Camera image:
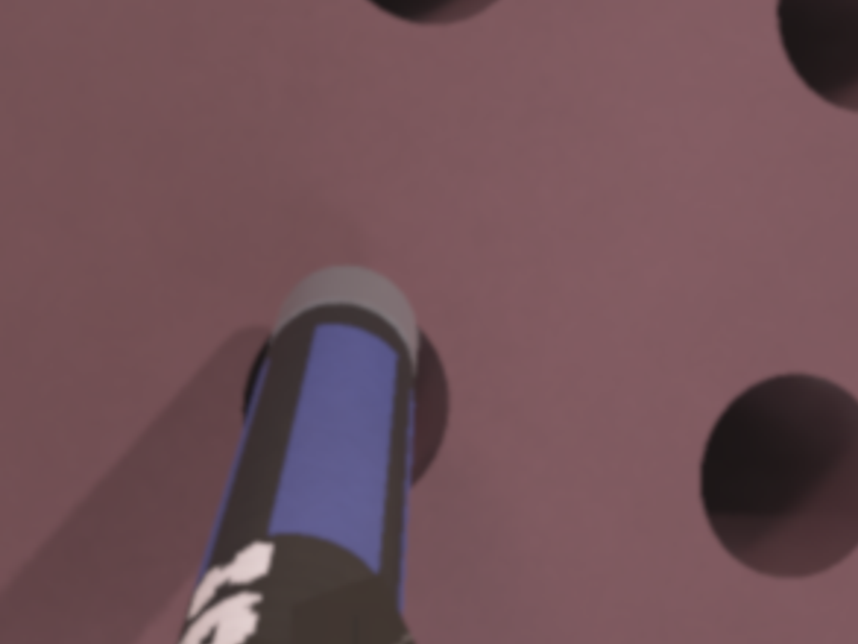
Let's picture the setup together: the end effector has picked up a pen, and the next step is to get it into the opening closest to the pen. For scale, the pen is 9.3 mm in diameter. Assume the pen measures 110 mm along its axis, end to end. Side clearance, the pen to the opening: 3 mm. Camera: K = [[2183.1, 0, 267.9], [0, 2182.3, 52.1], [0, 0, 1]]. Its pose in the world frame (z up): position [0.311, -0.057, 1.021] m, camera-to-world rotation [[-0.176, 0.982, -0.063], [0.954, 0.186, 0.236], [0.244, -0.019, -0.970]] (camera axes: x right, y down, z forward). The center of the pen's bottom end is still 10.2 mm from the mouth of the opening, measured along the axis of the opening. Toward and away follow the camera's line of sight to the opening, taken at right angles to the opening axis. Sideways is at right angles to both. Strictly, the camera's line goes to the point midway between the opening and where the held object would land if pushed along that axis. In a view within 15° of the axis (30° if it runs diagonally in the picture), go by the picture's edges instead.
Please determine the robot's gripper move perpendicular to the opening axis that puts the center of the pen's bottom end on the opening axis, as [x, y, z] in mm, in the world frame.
[5.8, 4.1, 0.0]

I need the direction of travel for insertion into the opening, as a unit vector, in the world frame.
[0.00, 0.00, -1.00]

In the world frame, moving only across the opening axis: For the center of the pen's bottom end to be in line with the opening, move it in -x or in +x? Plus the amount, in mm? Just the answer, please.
+x, 5.8 mm

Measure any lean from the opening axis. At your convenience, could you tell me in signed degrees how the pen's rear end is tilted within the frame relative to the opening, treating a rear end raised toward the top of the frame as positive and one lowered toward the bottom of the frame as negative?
-15°

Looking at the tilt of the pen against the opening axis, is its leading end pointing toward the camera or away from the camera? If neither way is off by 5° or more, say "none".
away

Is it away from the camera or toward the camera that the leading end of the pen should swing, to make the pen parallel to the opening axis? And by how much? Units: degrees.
toward, 14°

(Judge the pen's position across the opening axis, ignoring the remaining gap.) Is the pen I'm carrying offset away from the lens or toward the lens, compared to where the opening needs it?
It's offset toward the lens.

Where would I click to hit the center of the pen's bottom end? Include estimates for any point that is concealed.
(347, 330)

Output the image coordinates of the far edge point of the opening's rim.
(440, 446)

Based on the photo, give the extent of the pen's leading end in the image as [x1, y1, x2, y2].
[292, 277, 401, 384]

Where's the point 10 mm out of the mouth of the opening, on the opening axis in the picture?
(389, 427)

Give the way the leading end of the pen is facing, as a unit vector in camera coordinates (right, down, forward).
[0.08, -0.13, 0.99]

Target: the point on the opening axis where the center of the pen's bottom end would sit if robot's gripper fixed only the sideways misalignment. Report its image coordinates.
(389, 427)

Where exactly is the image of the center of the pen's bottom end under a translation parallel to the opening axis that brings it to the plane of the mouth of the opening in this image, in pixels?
(306, 315)
